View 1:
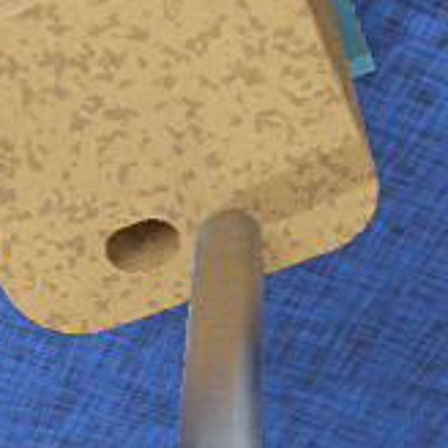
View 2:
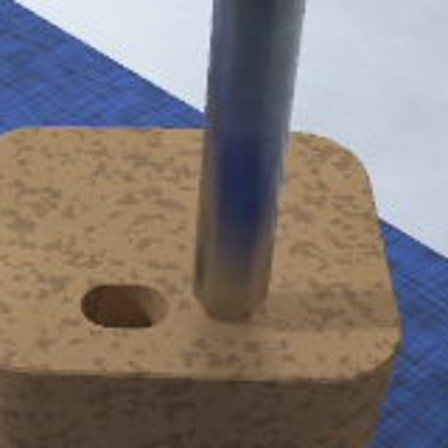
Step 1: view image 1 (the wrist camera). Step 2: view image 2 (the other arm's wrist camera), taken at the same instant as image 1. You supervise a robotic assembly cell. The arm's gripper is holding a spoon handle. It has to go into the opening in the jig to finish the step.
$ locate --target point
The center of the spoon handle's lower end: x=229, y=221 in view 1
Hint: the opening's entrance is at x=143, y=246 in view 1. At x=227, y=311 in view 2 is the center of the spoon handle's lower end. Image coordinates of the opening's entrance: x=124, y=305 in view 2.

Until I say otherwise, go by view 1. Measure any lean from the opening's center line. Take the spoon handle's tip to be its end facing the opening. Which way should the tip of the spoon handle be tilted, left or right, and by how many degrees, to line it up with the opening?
Left, 3 degrees

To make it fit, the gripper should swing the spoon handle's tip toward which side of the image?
Left

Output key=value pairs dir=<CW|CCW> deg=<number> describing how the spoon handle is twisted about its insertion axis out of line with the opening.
dir=CW deg=12

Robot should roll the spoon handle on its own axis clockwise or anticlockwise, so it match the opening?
anticlockwise

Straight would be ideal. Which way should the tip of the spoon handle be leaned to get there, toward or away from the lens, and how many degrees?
Toward the lens, 2°

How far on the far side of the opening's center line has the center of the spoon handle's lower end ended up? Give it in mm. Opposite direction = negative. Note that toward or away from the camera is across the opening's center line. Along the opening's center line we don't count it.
-5.0

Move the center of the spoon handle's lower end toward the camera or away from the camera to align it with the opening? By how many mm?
5.0 mm away

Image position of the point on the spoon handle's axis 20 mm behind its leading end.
x=226, y=296

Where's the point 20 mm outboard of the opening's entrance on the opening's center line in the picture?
x=140, y=326

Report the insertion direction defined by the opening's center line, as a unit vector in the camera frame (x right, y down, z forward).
[-0.06, -0.57, 0.82]

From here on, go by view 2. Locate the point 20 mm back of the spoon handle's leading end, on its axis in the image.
x=239, y=195

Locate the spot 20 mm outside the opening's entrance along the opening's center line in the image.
x=134, y=195

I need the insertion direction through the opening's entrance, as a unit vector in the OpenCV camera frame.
[0.02, 0.66, 0.75]

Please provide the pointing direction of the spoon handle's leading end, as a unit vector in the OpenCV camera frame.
[0.06, 0.70, 0.71]

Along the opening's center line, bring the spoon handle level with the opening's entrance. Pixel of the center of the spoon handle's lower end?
x=226, y=313

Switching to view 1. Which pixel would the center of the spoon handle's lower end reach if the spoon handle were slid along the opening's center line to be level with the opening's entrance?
x=229, y=220

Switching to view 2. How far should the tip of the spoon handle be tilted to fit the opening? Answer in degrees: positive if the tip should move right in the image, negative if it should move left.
-3°

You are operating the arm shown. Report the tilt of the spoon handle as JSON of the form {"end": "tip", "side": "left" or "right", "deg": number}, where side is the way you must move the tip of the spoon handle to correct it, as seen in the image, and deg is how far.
{"end": "tip", "side": "left", "deg": 3}
